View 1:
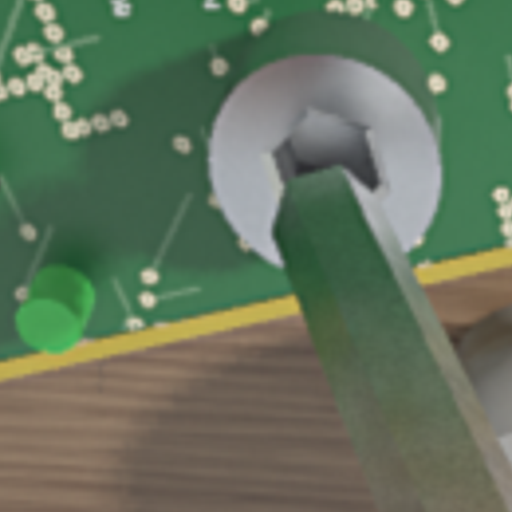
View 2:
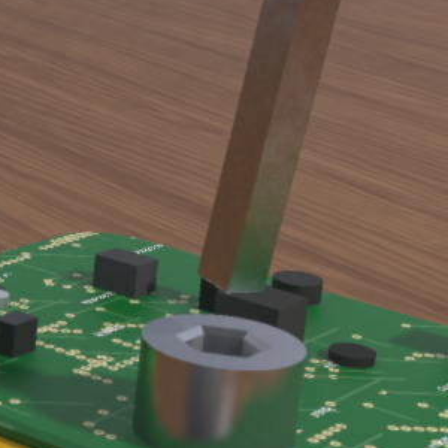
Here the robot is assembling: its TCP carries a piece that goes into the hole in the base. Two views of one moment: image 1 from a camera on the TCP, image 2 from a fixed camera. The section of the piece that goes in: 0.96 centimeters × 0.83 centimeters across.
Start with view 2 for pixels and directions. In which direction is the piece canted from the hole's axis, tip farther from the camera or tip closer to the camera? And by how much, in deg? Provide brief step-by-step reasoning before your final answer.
If it were straight, the piece would be seen about 73° from end-on
It's seen about 58° from end-on
Its tail end leans 73 - 58 = 15° closer to the camera, so its tip points farther from the camera
Final answer: farther, 15 degrees

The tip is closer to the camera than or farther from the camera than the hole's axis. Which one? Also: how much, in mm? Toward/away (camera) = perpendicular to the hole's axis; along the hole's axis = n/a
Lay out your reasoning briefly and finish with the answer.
View 2: tip at x=232, y=275, hole at x=223, y=341
View 1: tip at x=323, y=213, hole at x=326, y=173
Let g be the gap along the axis, d the offset away from view 2's camera, and s the offset to the right in view 2
s ≈ 0.2 mm
In view 2 it looks 8.2 mm out along the axis: 0.95 g + 0.32 d = 8.2
In view 1 it looks 0.2 mm across the axis (right is positive): -0.81 d + 0.58 s = 0.2
Solving: g = 8.7 mm, d = -0.1 mm
Final answer: closer, 0.1 mm

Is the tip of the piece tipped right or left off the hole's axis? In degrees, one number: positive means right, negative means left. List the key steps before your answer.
Tip at x=232, y=275
30 mm back along its center line: x=285, y=64
If it were straight, that would be at x=258, y=38
The difference has a component of 29.5 px right
At about 8.62 px/mm, that's 29.5 / 8.62 = 3.4 mm
Its tail end leans asin(3.4 / 30) = 7° that way, so its tip points left
Final answer: -7

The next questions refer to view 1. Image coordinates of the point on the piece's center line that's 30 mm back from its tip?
x=422, y=435

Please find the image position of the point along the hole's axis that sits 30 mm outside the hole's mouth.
x=306, y=339

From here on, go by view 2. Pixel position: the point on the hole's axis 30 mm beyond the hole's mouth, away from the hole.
x=248, y=108

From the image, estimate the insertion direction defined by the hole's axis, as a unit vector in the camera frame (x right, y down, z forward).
[-0.06, 0.97, 0.23]

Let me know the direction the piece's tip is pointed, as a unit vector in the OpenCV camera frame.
[-0.11, 0.86, 0.50]

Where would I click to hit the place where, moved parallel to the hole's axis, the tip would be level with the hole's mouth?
x=224, y=341

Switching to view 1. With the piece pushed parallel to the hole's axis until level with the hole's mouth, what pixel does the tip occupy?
x=328, y=172
